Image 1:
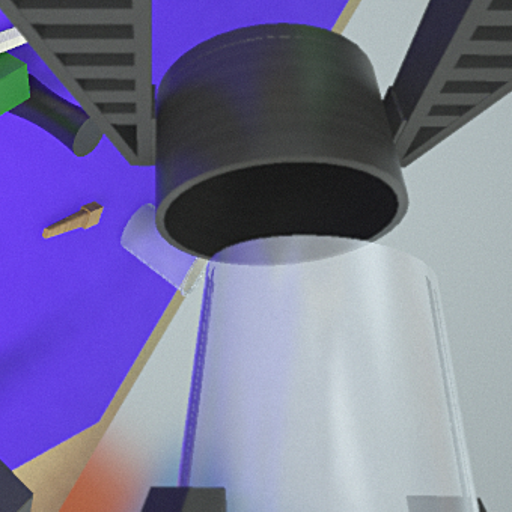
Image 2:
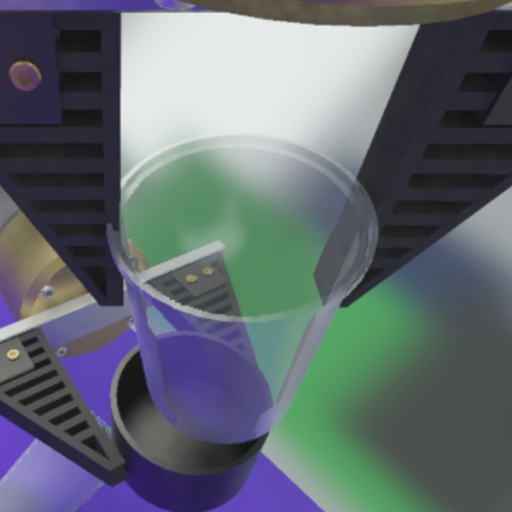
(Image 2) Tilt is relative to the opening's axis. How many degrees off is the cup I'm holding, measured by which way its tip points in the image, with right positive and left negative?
4°
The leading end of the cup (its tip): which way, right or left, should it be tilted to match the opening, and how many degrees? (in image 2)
Left, 4°
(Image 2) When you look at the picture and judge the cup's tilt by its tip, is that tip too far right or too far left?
The tip is too far right.
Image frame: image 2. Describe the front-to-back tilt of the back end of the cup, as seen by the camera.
Leaning toward the camera
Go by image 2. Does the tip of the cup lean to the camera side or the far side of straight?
It leans to the far side, by 6°.
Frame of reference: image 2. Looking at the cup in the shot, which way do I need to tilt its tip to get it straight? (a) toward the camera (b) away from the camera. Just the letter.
a
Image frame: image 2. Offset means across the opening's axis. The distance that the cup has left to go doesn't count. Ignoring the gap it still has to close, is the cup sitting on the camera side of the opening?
No
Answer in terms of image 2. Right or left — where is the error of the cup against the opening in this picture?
Right
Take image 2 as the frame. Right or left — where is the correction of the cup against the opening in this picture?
Left
